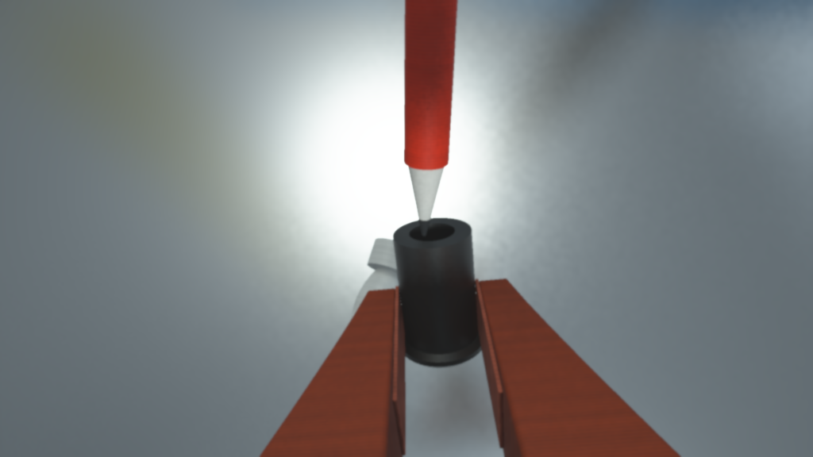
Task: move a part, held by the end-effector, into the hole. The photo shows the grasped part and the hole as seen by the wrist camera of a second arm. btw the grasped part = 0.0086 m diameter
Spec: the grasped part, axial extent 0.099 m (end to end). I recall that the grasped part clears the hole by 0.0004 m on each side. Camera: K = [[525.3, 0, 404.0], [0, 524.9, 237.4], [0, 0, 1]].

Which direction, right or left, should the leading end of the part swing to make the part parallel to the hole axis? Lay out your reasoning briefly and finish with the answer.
Leading end at (423, 234)
30 mm back along its center line: (428, 84)
If it were straight, that would be at (408, 82)
The difference has a component of 19.5 px right
At about 5.63 px/mm, that's 19.5 / 5.63 = 3.5 mm
Its rear end leans asin(3.5 / 30) = 7° that way, so its leading end points left
Answer: Right
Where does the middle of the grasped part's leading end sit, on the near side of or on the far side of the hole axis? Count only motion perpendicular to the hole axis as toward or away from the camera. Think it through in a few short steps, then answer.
Leading end at (423, 234), hole at (431, 231)
Gap along the axis ≈ 0.2 mm
Pushed straight in, it lands at (424, 235)
Its miss has a component of 3.3 px to the near side
Scale that way ≈ 1.89 px/mm
Offset = 3.3 / 1.89 = 1.7 mm
Answer: Near side
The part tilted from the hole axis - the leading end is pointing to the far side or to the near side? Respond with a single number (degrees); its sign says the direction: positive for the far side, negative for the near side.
6
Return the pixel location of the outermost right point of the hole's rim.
(454, 229)
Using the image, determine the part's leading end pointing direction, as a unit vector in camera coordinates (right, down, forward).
[-0.01, 0.88, 0.48]
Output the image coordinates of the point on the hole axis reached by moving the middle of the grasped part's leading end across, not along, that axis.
(431, 230)
